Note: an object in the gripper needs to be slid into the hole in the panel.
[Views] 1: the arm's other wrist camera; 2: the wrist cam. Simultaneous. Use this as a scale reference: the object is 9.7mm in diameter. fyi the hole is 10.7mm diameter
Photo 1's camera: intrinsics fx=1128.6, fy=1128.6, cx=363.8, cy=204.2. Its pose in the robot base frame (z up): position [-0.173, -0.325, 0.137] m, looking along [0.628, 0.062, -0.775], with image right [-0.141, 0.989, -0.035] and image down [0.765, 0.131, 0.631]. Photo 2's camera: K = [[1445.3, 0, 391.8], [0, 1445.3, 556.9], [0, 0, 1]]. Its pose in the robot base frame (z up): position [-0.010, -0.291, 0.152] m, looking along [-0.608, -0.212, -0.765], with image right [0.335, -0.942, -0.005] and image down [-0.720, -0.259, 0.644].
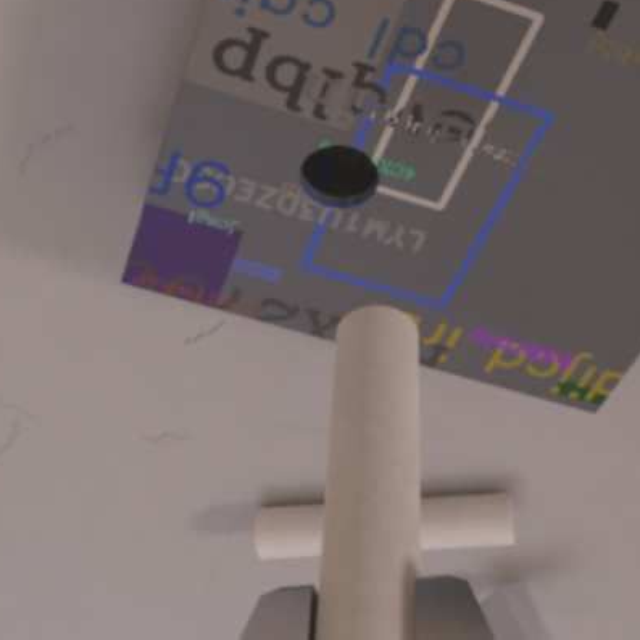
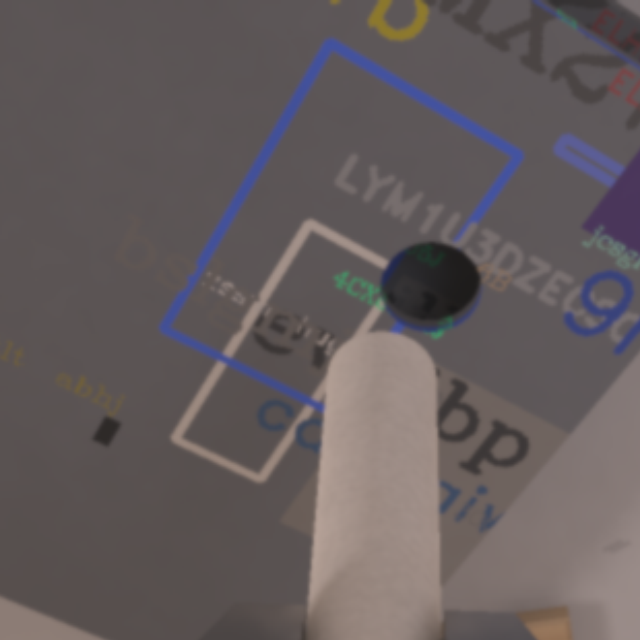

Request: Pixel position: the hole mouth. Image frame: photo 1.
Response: [339, 177]

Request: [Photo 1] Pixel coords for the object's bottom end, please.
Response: [377, 335]

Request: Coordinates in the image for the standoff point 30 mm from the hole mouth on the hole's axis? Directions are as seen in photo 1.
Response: [325, 340]

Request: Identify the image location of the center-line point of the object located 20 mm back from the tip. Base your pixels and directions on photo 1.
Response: [373, 472]

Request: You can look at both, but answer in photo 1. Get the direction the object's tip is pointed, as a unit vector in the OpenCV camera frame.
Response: [0.03, -0.62, 0.78]

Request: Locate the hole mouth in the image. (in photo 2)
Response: [430, 288]

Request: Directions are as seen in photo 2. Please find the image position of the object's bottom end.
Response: [381, 378]

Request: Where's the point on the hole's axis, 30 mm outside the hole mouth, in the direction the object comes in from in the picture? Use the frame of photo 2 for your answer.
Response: [436, 458]

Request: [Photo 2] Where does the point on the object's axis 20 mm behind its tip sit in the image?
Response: [377, 520]

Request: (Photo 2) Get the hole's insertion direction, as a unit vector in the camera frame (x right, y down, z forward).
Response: [0.00, -0.64, 0.77]

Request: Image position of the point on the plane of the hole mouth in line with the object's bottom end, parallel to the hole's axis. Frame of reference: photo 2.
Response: [384, 243]

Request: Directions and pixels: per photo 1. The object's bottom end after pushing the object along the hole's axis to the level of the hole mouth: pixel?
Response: [382, 201]

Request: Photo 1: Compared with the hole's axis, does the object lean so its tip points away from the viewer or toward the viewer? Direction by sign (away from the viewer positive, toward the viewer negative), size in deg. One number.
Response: 1

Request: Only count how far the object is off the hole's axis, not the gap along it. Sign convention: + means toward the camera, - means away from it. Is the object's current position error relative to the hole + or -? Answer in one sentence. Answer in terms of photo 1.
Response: The error is -.

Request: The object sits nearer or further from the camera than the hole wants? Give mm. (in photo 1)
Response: Further, 3.7 mm.
